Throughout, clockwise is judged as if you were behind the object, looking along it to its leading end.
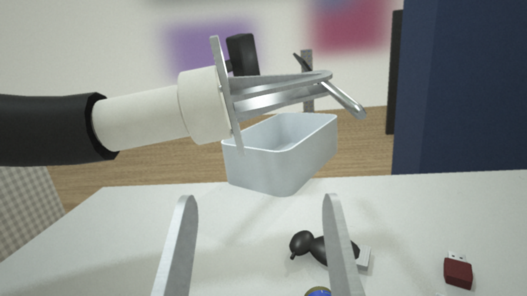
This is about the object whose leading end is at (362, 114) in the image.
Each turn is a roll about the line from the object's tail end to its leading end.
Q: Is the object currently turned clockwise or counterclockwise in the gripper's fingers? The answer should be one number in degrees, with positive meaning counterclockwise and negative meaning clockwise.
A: -30
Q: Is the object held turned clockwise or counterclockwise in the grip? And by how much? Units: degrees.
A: clockwise, 30°
